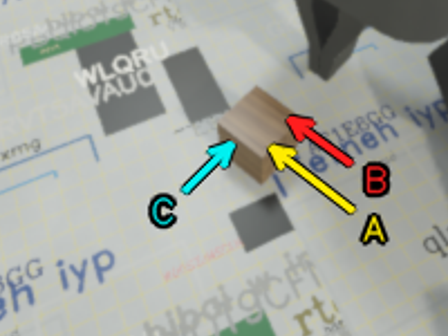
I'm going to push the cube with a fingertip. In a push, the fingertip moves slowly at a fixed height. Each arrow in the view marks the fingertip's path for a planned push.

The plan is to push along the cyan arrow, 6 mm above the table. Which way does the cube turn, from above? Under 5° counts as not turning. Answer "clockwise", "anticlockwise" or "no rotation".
clockwise
